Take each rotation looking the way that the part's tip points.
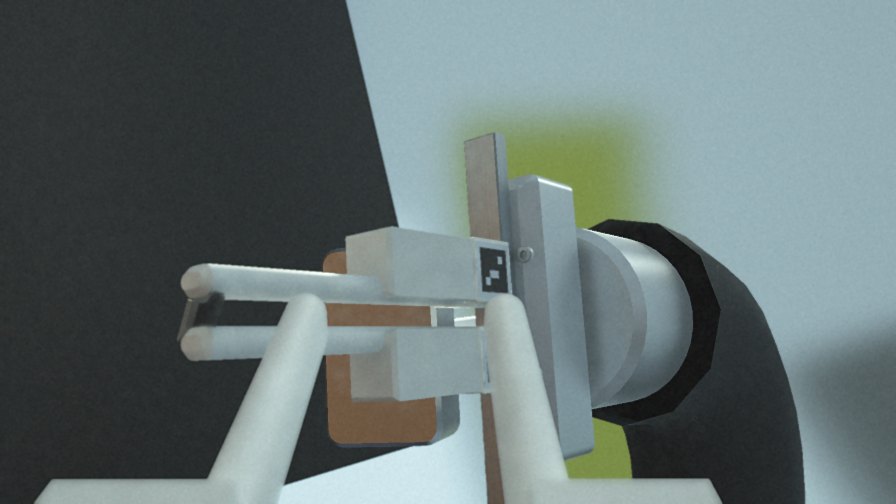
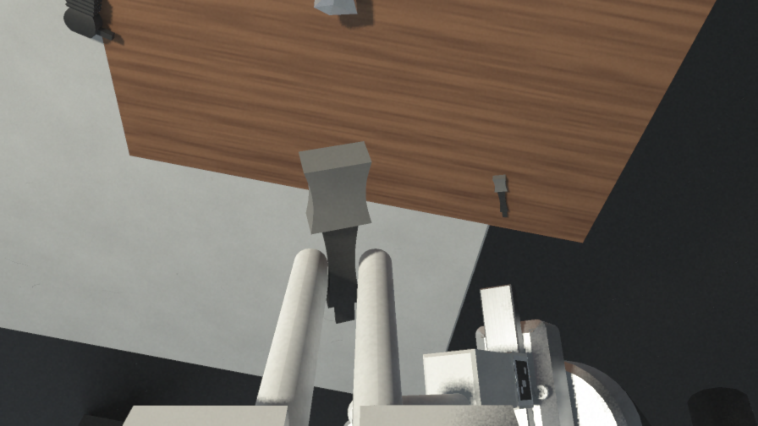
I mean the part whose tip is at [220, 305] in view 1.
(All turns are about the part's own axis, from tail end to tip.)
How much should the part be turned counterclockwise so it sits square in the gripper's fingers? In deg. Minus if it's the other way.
-14.2
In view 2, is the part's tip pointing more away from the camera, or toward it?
away
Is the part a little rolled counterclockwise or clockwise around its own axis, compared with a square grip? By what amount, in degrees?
14.2° counterclockwise
